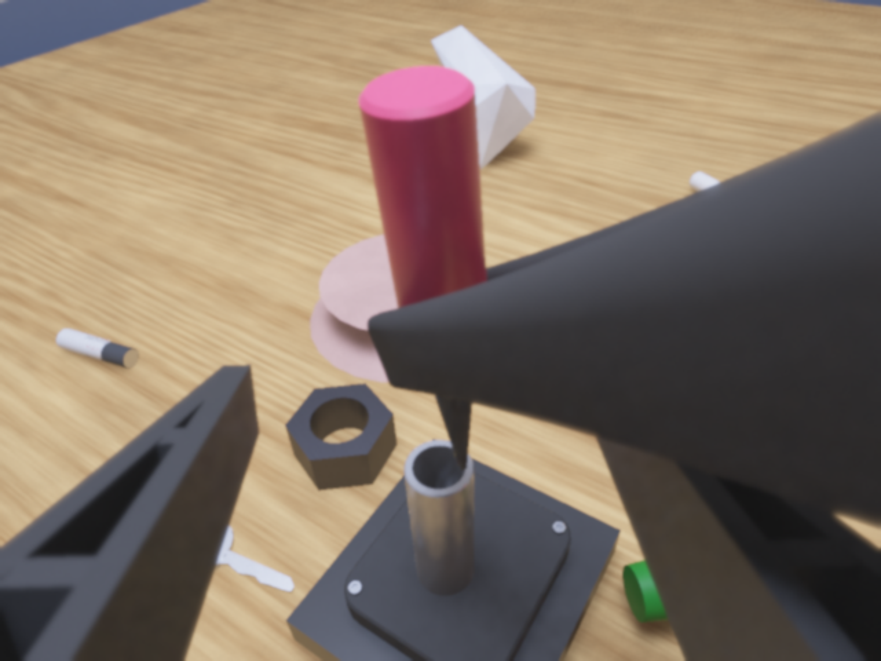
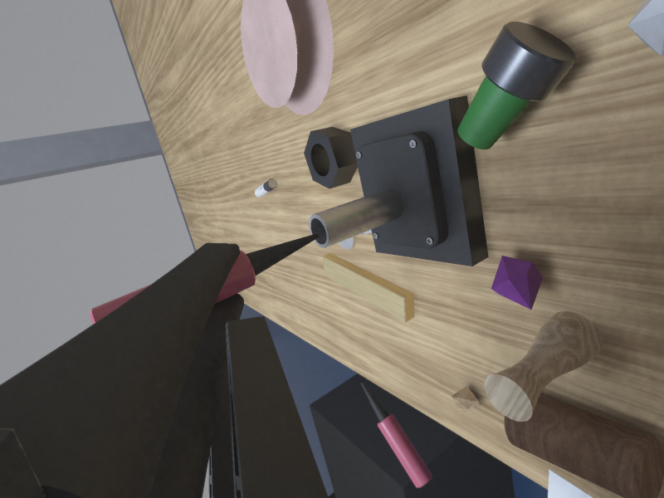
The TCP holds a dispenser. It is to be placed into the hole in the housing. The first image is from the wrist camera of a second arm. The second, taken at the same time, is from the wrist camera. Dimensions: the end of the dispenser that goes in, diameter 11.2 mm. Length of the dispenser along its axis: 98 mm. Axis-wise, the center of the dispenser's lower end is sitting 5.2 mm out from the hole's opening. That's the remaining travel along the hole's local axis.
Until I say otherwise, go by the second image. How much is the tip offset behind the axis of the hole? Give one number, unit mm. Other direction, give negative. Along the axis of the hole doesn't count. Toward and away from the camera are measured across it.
-7
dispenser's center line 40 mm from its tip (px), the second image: (243, 267)
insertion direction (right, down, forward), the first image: [0.04, 0.75, 0.66]
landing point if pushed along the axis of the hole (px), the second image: (326, 232)
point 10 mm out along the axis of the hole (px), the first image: (437, 442)
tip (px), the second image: (317, 235)
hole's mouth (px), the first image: (438, 466)
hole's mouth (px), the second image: (318, 231)
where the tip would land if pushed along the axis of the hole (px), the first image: (463, 478)
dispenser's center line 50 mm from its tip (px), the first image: (445, 323)

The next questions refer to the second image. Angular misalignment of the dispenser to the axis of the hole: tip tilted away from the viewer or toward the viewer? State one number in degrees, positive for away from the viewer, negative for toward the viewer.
-3

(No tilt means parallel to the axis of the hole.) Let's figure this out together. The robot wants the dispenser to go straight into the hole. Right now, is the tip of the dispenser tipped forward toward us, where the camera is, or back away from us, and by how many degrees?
Forward toward us, 3 degrees.
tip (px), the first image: (463, 466)

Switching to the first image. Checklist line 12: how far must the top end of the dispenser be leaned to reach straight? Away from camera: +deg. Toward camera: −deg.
2°

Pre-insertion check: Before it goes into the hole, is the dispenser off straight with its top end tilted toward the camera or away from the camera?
Its top end is tilted 2° toward the camera.
